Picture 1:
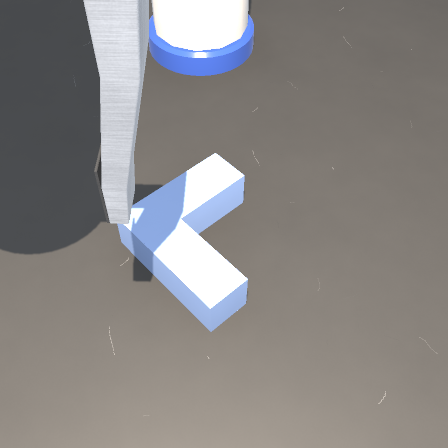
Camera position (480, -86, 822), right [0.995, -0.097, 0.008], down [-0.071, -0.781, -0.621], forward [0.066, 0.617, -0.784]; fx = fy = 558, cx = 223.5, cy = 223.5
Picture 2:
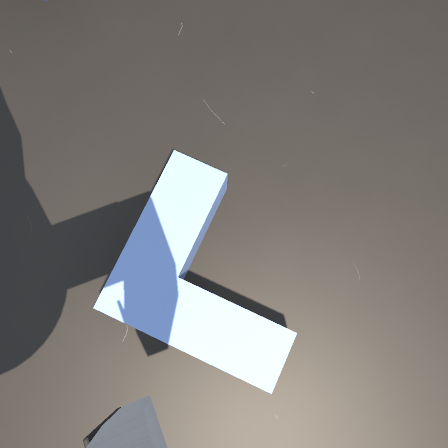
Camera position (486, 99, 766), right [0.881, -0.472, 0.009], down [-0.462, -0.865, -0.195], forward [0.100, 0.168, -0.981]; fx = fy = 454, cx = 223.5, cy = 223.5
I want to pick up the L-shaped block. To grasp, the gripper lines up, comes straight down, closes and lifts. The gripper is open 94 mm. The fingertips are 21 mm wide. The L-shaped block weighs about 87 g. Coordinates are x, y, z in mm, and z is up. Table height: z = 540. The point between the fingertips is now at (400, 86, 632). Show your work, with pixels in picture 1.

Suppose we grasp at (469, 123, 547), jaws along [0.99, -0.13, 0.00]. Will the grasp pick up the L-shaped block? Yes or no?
Open fingertips: (93, 236) and (245, 241)
Their height above the table: 7 mm
Way in: clear.
The fingers overlap it by 19 mm from their tips.
Width at the pads: 48 mm
Once gripped, the pads press on it about 20° from head-on.
Weight: about 87 g
Center of mass: (187, 234), 16 mm horizontally from the middle of where it's gripped
The pads can hold that.
Answer: Yes
